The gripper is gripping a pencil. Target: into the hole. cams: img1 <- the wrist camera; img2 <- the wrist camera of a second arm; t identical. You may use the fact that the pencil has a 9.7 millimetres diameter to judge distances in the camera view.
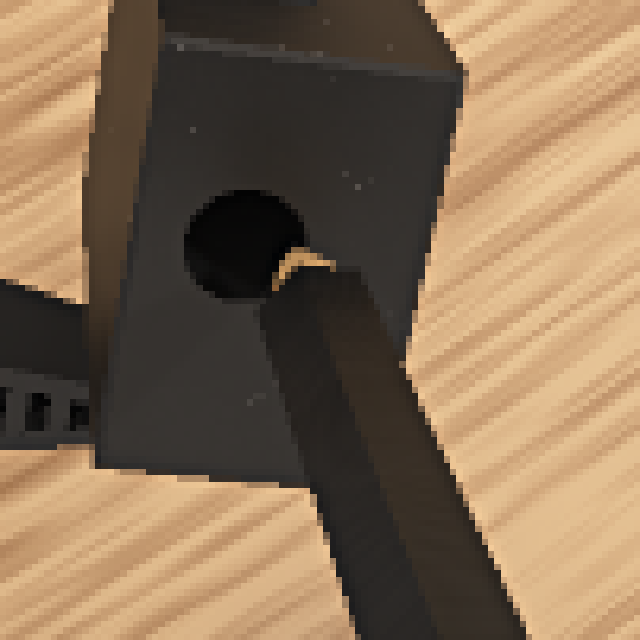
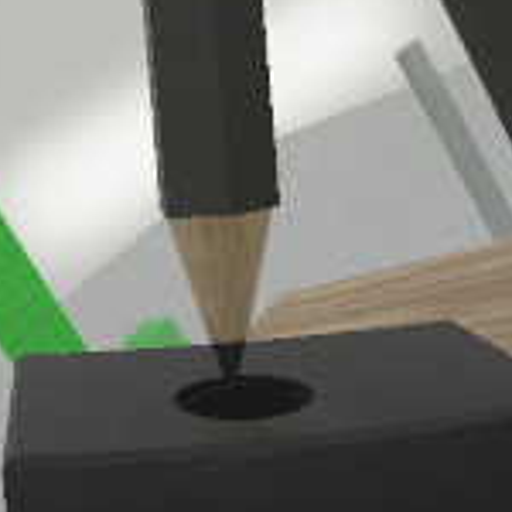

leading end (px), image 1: [293, 250]
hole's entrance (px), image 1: [245, 247]
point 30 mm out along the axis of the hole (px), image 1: [288, 428]
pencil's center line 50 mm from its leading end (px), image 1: [416, 572]
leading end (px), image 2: [231, 378]
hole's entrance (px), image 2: [243, 396]
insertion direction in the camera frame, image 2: [0.04, 1.00, -0.04]
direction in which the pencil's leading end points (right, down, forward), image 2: [0.08, 1.00, -0.06]
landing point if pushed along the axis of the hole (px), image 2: [231, 380]
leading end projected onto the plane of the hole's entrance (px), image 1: [292, 250]
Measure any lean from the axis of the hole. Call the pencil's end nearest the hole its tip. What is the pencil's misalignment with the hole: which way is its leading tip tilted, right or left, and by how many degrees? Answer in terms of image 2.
Right, 3 degrees
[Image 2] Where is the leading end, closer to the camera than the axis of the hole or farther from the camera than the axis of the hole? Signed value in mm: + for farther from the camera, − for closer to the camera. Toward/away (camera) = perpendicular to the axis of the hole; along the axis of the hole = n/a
3.9
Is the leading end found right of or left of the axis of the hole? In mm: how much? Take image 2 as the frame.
left, 0.9 mm
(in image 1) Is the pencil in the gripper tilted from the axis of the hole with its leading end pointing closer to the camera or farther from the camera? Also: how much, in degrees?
farther, 2 degrees
